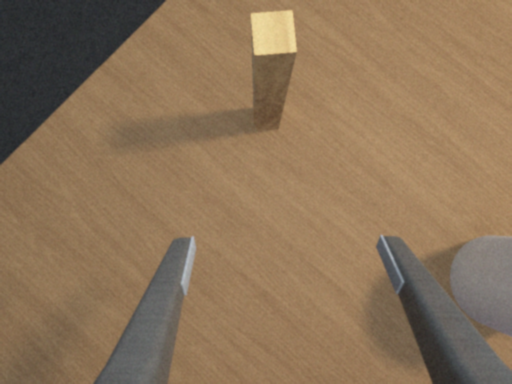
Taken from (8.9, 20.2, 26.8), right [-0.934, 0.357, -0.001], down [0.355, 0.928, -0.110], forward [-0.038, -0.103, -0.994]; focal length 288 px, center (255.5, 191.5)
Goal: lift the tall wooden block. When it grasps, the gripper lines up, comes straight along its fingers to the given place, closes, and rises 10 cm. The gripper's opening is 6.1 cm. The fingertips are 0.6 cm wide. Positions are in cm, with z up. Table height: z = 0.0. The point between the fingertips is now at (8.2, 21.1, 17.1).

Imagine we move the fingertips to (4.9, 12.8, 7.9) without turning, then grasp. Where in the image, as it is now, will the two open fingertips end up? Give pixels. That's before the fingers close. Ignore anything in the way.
(228, 101) and (317, 100)

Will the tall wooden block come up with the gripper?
No.

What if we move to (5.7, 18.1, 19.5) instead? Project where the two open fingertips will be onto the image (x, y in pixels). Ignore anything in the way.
(224, 103) and (456, 101)
